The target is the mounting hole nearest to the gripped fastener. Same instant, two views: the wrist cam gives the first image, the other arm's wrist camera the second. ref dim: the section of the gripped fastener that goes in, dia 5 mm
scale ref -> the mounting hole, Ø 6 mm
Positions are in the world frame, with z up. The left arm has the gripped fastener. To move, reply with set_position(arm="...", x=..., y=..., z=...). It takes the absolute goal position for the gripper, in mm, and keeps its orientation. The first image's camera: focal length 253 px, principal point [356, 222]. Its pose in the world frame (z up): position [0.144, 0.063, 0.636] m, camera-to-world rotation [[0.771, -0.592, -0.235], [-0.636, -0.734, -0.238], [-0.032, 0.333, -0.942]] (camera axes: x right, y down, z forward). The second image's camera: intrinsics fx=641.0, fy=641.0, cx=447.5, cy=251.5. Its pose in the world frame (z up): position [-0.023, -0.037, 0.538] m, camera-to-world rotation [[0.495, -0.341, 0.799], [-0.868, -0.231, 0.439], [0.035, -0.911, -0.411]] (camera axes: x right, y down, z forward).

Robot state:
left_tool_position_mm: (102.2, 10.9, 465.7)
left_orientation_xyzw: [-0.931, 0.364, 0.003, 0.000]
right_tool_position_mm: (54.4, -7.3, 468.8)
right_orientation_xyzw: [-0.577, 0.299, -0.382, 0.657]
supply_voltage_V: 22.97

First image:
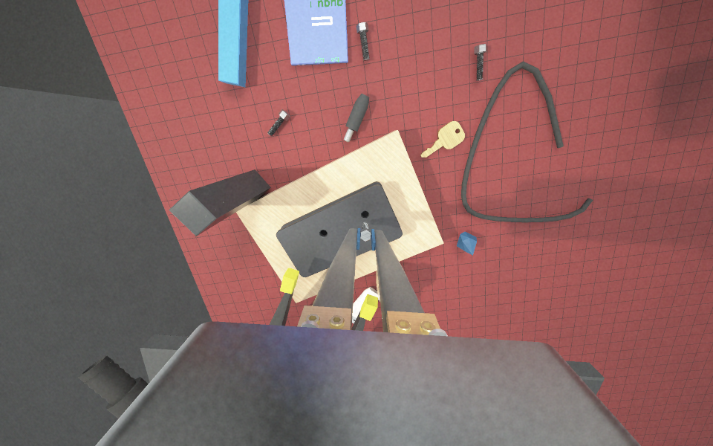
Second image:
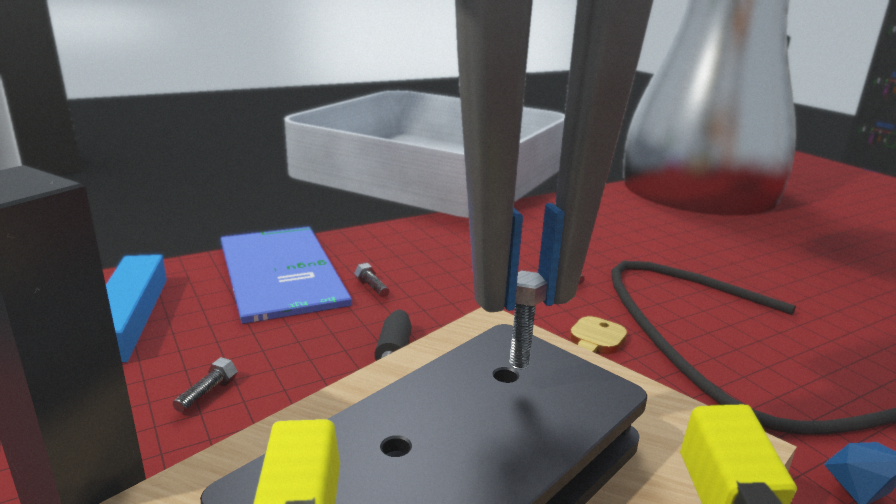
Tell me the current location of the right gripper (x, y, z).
(54.4, -7.3, 468.8)
